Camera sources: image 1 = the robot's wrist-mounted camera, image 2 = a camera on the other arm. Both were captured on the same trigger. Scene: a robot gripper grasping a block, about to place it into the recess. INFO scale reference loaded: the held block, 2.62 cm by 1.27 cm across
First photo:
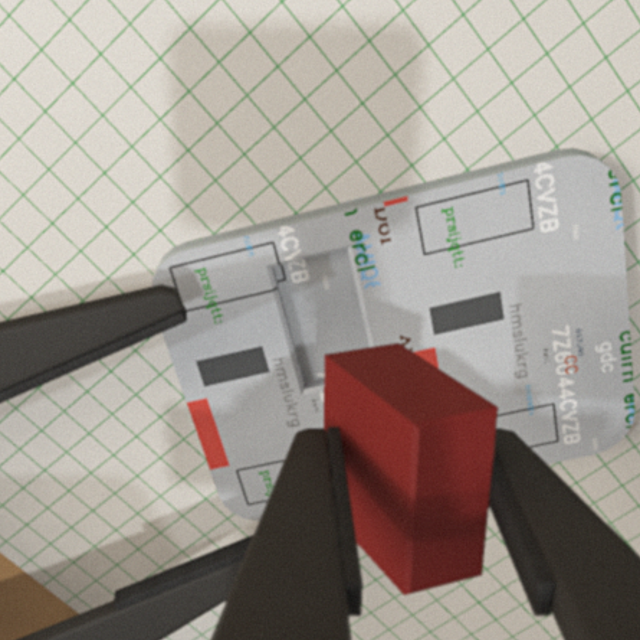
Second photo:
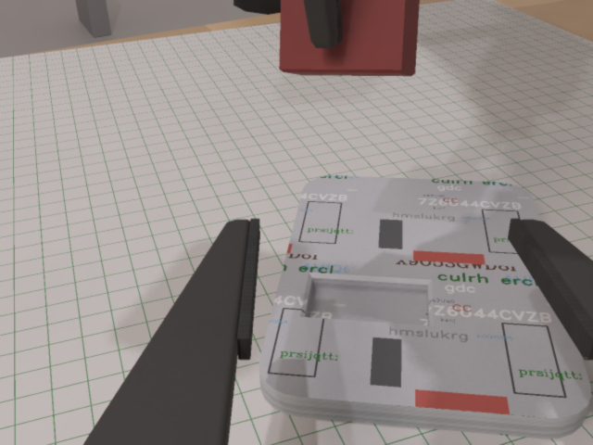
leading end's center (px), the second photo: (347, 74)

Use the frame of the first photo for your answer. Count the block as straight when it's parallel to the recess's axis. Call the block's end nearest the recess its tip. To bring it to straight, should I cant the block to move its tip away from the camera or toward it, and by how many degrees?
Tip toward the camera, 3°

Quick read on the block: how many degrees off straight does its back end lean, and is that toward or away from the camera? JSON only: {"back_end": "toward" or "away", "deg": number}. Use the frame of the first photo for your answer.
{"back_end": "toward", "deg": 3}

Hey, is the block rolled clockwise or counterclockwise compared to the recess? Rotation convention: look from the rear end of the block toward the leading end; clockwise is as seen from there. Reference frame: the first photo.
clockwise

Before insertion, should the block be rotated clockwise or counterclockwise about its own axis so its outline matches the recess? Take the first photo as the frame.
counterclockwise
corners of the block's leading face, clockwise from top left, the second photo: (282, 72), (398, 73), (411, 76), (302, 75)
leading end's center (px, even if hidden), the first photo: (358, 424)
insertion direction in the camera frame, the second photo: [0.03, 0.84, 0.54]
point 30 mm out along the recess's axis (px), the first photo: (330, 389)

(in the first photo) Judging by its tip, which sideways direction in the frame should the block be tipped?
Right

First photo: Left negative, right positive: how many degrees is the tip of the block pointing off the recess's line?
-23°
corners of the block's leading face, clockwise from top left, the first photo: (326, 356), (392, 345), (387, 486), (325, 500)
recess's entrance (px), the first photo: (325, 323)
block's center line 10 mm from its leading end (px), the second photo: (349, 25)

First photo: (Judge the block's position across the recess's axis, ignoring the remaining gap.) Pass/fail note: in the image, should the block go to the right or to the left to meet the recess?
To the left
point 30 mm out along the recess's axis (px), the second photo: (372, 192)
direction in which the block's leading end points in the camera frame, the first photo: [-0.37, -0.40, 0.84]
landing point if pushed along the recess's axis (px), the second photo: (343, 284)
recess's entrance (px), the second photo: (367, 297)
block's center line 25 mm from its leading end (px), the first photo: (439, 494)
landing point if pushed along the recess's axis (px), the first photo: (341, 291)

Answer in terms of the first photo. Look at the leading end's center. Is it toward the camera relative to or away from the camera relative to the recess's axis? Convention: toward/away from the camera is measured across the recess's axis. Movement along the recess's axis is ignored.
toward

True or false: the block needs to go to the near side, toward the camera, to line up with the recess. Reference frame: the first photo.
False

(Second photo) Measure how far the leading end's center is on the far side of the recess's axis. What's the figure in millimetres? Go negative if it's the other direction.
5.1
